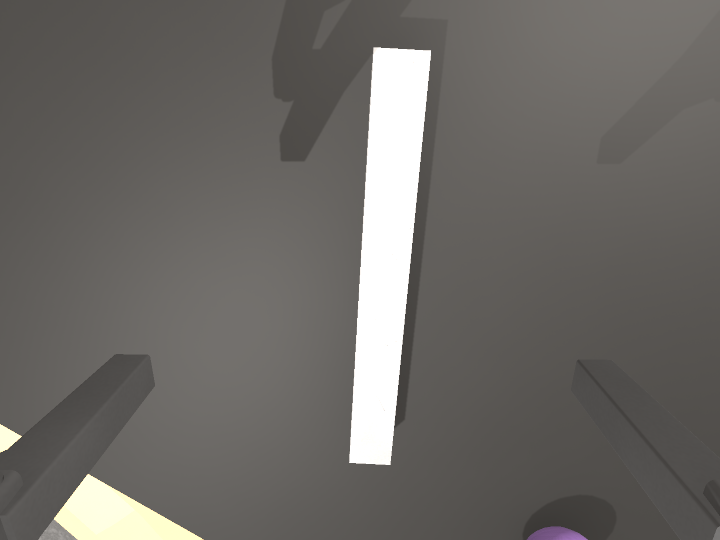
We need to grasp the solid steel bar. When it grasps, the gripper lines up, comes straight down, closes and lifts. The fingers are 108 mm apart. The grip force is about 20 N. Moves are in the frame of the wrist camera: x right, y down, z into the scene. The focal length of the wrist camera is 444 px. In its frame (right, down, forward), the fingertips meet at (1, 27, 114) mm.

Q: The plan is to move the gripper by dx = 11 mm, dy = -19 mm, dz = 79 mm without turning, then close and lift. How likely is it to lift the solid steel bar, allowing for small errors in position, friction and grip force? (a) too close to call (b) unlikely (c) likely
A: c

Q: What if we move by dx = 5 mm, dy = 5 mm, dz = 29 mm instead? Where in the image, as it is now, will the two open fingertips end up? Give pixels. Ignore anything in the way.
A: (211, 367) and (547, 371)
